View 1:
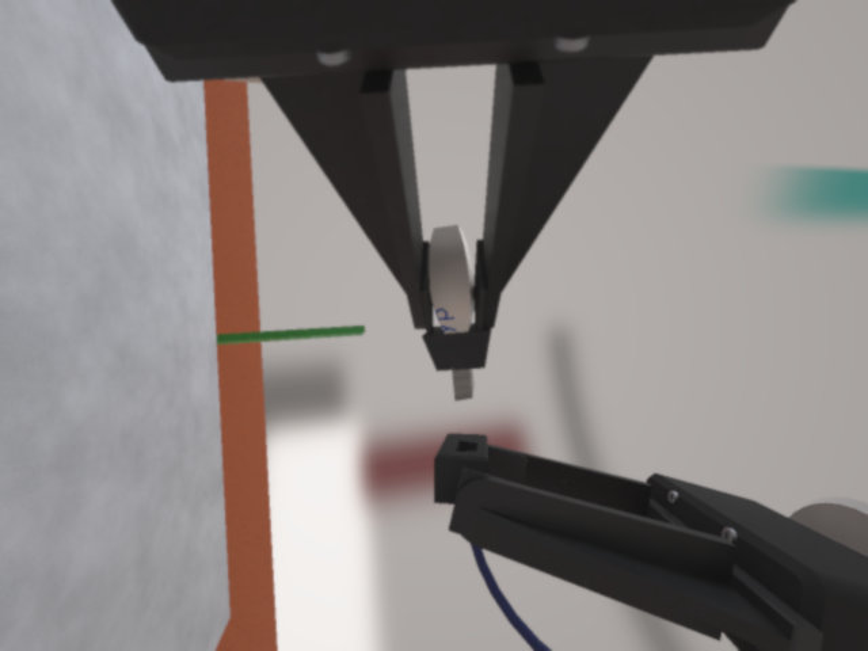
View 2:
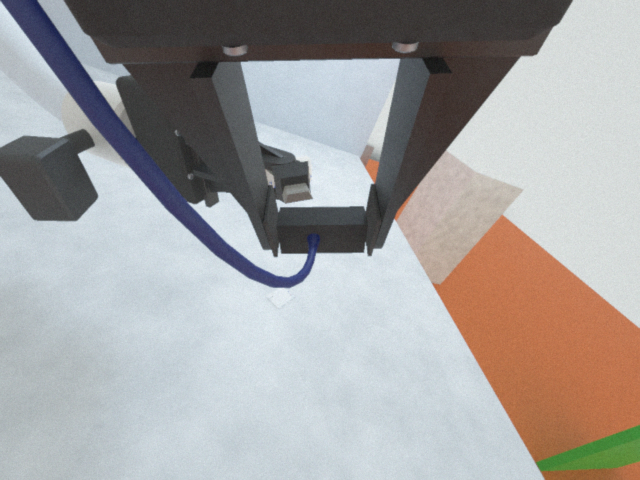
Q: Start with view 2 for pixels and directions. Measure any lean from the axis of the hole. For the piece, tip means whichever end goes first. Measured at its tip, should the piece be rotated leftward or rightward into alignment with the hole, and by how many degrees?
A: Leftward, 13°

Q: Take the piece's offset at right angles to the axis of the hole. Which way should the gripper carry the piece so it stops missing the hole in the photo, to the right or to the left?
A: It should carry it to the right.

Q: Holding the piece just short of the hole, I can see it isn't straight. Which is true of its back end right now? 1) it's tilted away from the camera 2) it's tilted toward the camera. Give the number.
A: 1

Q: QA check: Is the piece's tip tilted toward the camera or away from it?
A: The tip is tilted 6° toward the camera.

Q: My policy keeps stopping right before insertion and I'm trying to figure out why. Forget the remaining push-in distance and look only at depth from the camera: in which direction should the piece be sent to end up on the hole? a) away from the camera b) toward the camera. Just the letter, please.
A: b

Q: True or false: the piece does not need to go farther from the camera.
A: True

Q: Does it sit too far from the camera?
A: Yes.
